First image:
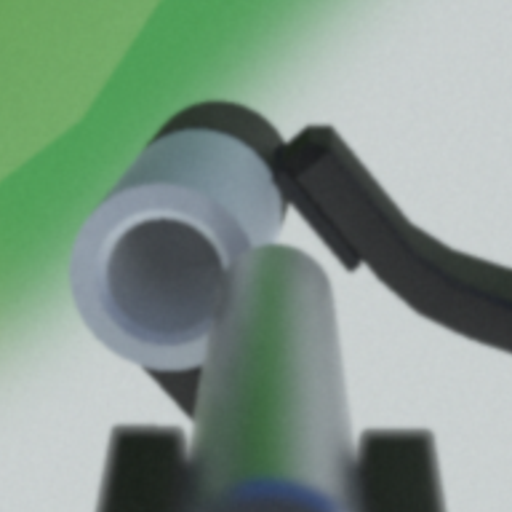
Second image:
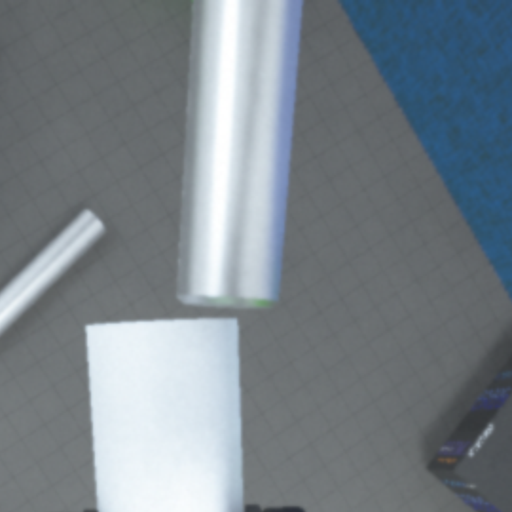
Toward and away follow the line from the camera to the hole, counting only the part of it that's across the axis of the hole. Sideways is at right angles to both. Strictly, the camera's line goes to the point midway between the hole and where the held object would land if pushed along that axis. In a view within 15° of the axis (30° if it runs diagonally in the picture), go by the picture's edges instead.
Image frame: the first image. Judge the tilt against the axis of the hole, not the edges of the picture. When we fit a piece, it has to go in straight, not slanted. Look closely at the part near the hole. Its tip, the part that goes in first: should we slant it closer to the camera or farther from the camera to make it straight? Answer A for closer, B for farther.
A
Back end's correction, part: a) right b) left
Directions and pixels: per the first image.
b
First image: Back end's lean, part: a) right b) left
a
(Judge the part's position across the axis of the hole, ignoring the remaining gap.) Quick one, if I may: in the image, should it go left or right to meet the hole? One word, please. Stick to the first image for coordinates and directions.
left
